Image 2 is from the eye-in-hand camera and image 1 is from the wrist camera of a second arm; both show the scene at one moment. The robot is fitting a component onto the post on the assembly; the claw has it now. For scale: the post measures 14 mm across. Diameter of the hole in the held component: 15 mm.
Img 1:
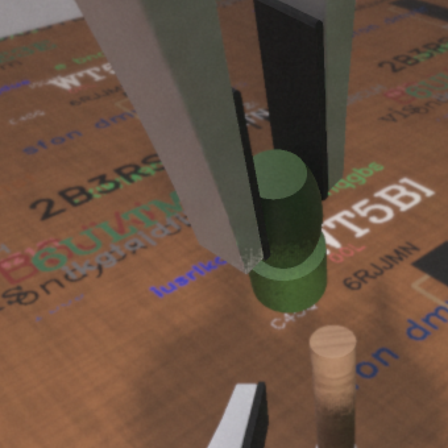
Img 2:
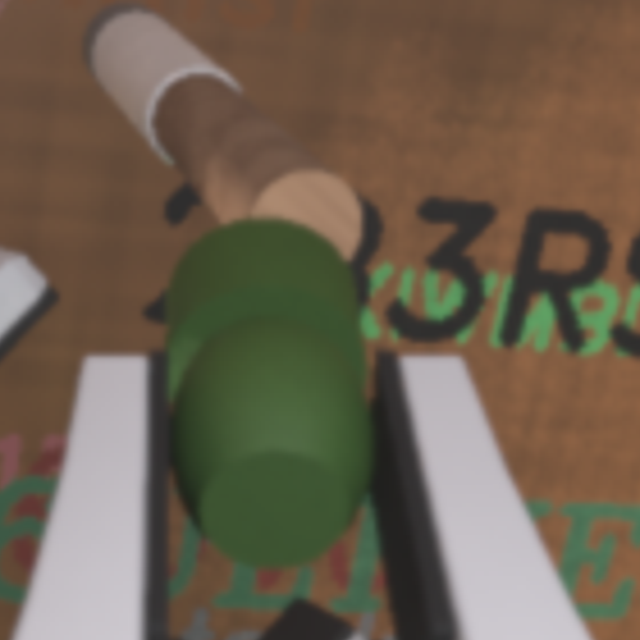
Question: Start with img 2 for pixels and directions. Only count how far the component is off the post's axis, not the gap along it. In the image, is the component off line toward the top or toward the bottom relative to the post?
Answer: Toward the top
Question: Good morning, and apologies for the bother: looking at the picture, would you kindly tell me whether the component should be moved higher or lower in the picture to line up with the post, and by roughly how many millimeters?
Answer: Lower, by 2 mm
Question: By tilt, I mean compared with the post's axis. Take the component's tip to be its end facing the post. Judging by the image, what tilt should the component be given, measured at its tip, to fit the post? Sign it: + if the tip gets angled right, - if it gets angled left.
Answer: -13°
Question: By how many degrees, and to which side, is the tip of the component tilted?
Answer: 13° to the right
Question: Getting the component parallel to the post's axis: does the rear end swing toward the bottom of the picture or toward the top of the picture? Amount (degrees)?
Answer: up, 11 deg
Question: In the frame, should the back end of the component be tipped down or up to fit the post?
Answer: up
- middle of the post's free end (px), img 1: [332, 341]
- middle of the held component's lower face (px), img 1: [289, 281]
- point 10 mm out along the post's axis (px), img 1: [332, 316]
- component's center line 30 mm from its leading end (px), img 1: [277, 192]
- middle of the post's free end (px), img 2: [305, 228]
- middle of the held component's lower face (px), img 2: [261, 299]
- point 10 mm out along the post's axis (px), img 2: [330, 254]
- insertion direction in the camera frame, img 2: [-0.21, -0.39, 0.90]
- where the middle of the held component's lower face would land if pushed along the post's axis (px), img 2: [194, 216]
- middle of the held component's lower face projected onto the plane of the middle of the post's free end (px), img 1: [298, 363]
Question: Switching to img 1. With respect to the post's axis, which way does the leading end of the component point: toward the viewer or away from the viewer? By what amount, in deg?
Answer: away, 17 deg
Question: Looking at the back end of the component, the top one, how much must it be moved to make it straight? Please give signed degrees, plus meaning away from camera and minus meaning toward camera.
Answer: +17°
